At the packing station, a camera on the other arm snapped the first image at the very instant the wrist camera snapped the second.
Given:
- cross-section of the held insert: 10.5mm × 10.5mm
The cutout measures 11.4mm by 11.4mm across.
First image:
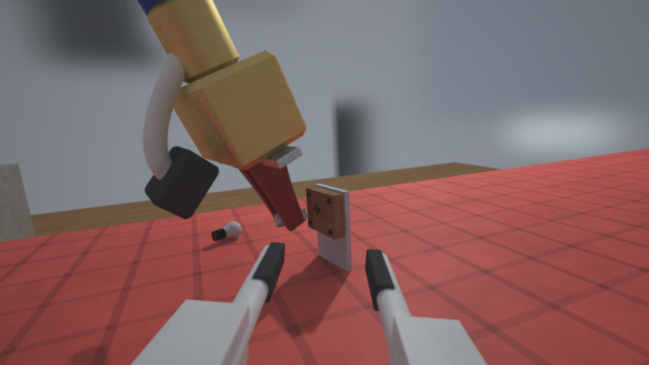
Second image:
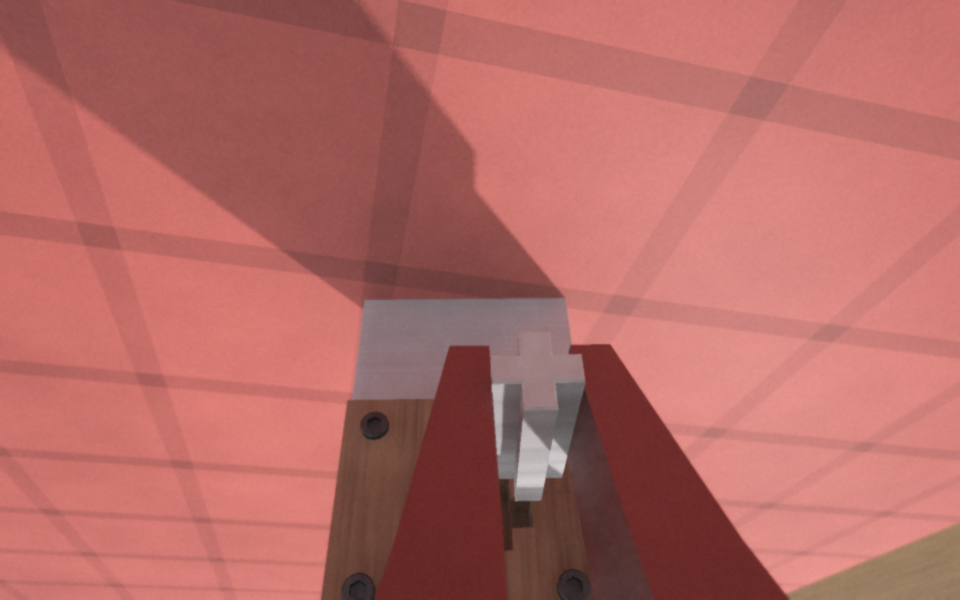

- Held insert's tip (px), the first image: (304, 214)
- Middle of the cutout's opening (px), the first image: (316, 209)
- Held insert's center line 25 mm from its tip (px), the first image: (279, 220)
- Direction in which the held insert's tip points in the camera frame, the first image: [0.81, -0.15, 0.57]
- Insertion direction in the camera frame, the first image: [0.82, -0.15, 0.55]
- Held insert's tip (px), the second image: (525, 466)
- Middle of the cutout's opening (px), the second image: (496, 513)
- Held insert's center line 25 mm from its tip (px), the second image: (535, 382)
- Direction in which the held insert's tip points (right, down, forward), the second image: [0.01, 0.62, 0.79]
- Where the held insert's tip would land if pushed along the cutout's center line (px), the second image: (521, 491)
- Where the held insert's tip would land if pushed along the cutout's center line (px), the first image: (314, 212)
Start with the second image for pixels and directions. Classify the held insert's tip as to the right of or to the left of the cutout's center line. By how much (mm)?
Right, 3.5 mm
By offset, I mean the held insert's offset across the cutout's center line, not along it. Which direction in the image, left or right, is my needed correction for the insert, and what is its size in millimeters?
Left, 3.5 mm
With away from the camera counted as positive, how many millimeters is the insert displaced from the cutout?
4.2 mm
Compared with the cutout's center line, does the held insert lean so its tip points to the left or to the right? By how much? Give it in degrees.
Right, 1.0 deg
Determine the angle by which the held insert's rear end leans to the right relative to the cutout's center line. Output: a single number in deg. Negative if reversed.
-1.0
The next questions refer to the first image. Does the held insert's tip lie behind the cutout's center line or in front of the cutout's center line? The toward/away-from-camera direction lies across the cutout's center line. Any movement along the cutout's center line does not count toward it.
Behind
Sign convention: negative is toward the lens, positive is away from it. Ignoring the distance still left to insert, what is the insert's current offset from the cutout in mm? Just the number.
5.1
